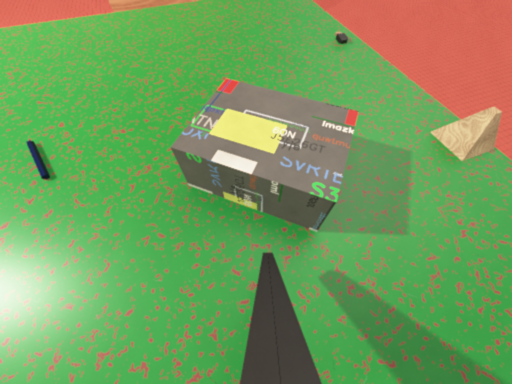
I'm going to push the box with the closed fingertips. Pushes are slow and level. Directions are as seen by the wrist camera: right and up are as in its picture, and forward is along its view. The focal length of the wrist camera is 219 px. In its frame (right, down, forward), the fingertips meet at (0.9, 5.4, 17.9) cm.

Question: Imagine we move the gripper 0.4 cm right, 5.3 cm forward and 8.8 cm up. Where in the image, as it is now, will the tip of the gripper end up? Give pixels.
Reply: (268, 159)

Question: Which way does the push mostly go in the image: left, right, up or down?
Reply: up

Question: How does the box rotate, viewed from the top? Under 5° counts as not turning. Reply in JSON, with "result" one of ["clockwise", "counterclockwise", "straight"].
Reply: {"result": "straight"}

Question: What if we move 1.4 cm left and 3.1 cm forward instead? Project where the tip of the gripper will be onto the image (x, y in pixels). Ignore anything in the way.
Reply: (251, 247)

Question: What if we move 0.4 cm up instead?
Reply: (267, 252)

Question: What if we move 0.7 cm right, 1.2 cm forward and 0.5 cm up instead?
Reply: (274, 247)
